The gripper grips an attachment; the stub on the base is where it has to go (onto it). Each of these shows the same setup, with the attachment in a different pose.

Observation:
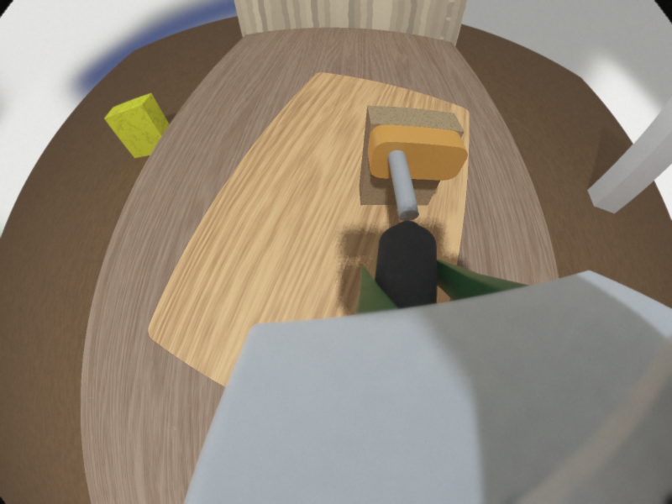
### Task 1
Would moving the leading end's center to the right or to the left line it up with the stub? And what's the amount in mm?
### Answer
Right, 2.2 mm
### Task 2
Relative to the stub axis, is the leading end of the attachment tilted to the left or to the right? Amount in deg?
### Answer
Right, 6.7°
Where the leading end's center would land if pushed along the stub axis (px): (405,215)

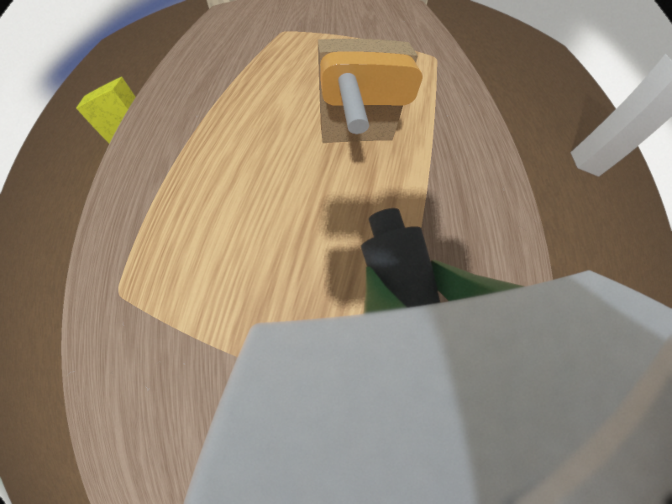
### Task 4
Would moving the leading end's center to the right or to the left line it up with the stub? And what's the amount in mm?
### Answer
Left, 3.7 mm
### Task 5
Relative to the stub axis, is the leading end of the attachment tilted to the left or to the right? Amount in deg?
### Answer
Left, 7.0°
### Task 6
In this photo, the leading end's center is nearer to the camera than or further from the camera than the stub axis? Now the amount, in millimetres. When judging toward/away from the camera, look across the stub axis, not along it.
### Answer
Further, 9.6 mm
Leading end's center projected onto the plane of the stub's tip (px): (367,135)

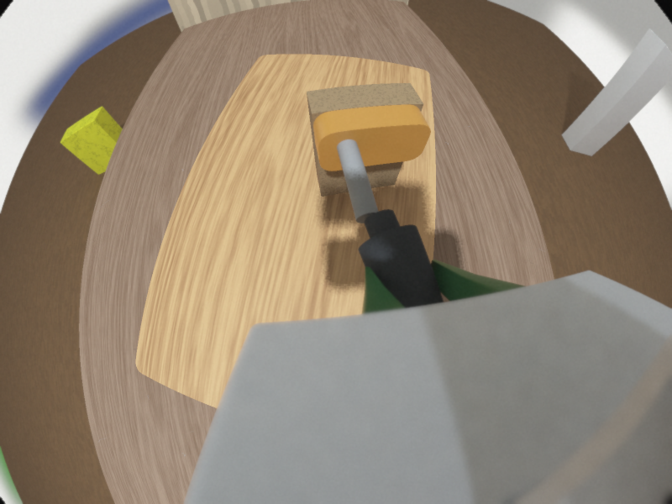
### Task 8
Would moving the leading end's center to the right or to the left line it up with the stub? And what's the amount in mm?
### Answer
Left, 5.7 mm
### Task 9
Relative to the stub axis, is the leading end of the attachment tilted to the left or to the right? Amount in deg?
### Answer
Left, 6.3°
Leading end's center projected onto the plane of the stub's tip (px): (378,215)

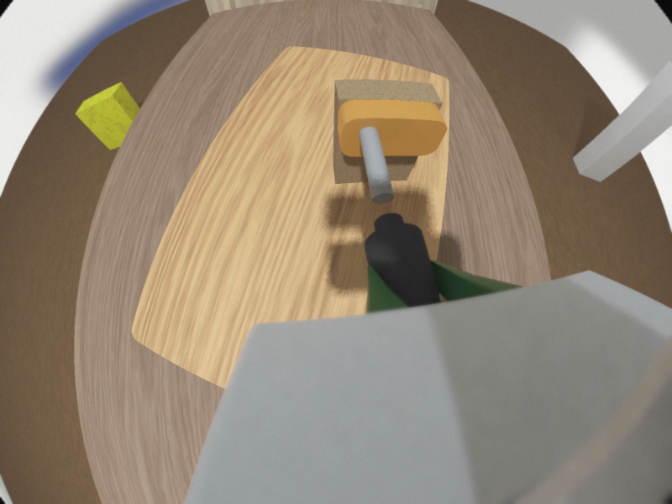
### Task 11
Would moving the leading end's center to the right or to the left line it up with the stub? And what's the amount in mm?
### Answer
Left, 0.4 mm
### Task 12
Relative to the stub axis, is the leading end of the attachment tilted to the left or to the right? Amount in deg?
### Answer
Left, 4.1°
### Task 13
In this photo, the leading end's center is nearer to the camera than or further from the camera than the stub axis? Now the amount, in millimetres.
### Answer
Further, 4.7 mm
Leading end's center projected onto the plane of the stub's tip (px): (384,202)
